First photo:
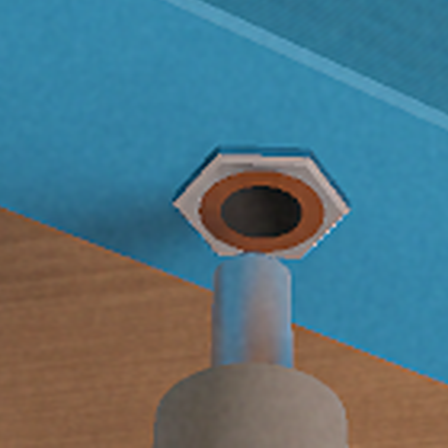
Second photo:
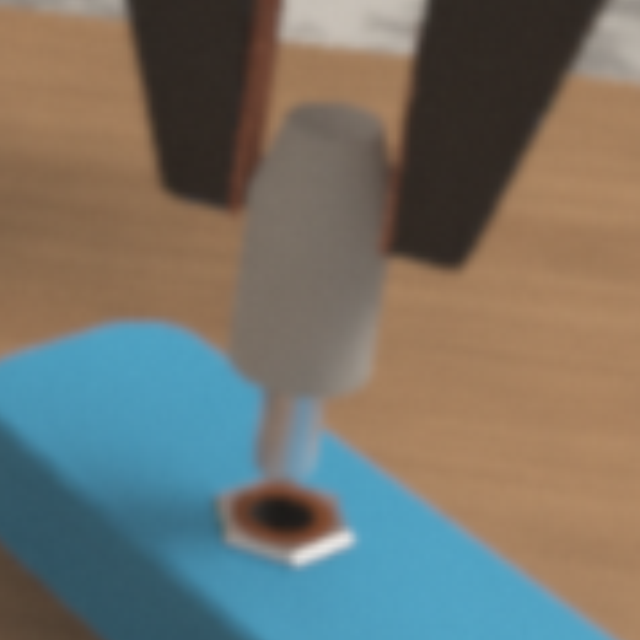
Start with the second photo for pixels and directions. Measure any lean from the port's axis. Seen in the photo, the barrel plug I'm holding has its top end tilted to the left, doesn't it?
No
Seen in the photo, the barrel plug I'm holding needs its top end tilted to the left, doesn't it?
Yes
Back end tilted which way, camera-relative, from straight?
Away from the camera.
